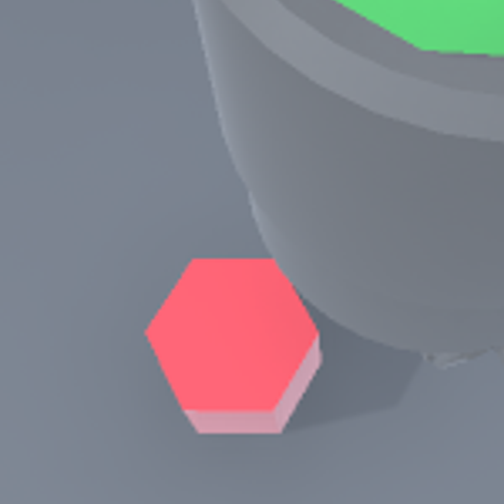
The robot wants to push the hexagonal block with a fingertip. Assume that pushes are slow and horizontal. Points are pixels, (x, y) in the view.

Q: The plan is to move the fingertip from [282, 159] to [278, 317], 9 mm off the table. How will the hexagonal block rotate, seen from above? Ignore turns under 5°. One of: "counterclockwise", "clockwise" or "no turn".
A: clockwise
